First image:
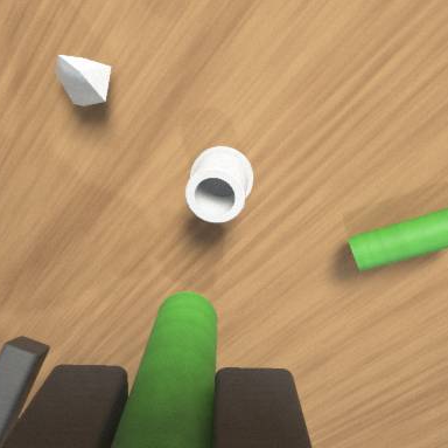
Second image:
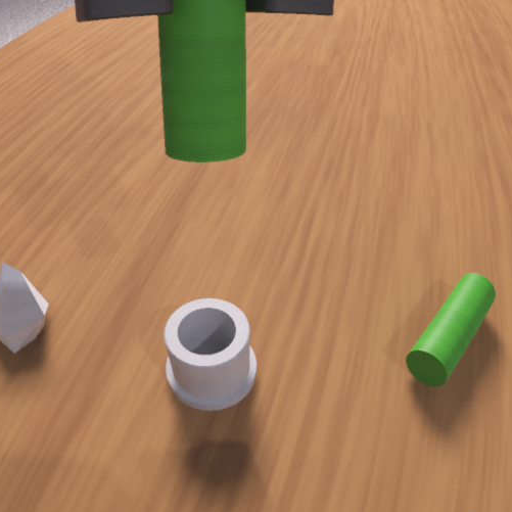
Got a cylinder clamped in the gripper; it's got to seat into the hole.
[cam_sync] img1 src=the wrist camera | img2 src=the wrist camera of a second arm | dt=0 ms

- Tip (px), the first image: (187, 320)
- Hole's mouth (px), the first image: (214, 196)
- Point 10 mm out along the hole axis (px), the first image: (210, 208)
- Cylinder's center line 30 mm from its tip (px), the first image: (167, 425)
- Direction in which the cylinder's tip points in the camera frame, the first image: [0.03, -0.13, 0.99]
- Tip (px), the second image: (205, 150)
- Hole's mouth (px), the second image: (206, 330)
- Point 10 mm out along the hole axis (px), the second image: (203, 308)
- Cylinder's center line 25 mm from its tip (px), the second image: (201, 15)
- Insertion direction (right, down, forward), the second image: [0.08, 0.65, 0.76]
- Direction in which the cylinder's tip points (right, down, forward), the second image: [0.03, 0.83, 0.56]
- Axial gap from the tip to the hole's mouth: 0.0600 m
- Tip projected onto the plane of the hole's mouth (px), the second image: (222, 339)
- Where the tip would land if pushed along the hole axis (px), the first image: (222, 207)
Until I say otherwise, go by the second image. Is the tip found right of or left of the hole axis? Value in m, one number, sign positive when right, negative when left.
0.0041
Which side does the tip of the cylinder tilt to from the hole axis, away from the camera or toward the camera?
Toward
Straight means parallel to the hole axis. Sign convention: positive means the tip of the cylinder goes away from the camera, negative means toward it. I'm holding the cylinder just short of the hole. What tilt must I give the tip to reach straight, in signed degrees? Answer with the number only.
15
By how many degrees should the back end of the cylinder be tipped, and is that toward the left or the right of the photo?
4°, toward the left.
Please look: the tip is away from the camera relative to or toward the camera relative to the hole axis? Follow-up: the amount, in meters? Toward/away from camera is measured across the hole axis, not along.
Toward, 0.0035 m
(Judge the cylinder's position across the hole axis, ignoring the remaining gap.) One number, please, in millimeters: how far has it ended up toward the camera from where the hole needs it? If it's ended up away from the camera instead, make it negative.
+3.5 mm
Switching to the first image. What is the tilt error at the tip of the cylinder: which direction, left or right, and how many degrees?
Left, 3°
